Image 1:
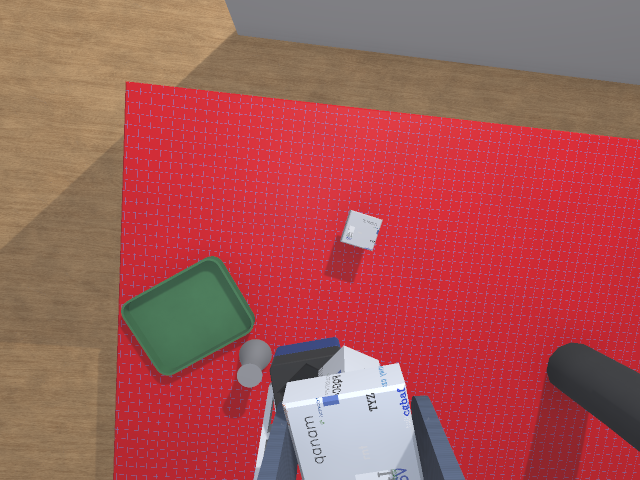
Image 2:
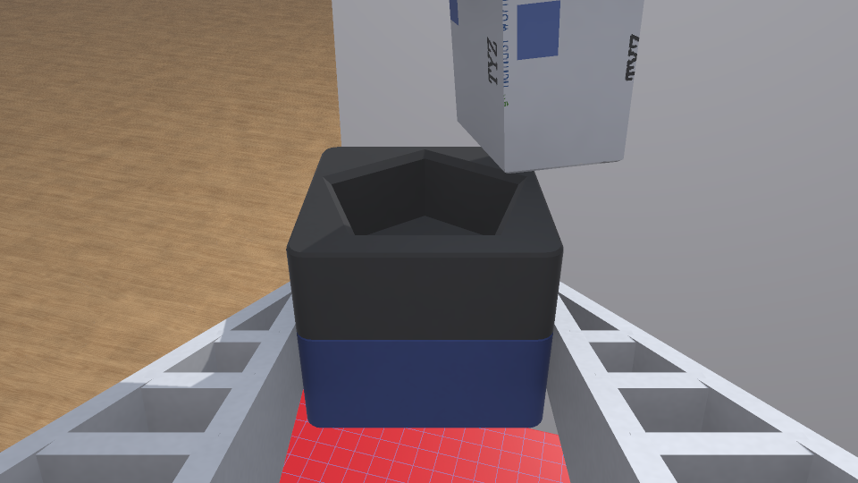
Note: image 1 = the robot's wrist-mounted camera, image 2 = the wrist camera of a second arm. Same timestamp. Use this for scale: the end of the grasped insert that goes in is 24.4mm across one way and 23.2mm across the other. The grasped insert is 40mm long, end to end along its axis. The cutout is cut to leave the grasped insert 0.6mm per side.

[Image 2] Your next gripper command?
Swing the grasped insert's tail end 4° right and 11° away from the camera, pivoting on its tip. Turn it 3° clockwise, as seen from its tail end. Shift the grasped insert 16.0 mm left and 11.2 mm toward the camera. Then guide it straight in.
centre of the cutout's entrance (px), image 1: [311, 398]
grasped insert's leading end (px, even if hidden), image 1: [350, 373]
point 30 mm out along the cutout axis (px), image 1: [311, 438]
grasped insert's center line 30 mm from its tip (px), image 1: [353, 426]
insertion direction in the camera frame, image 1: [-0.02, 0.00, 1.00]
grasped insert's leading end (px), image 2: [546, 130]
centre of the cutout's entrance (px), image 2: [424, 190]
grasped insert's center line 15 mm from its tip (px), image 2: [550, 24]
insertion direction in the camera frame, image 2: [0.00, 0.87, 0.49]
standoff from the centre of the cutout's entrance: 5.0 mm
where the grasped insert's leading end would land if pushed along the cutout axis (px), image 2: [543, 163]
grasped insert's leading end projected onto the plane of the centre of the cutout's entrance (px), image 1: [348, 368]
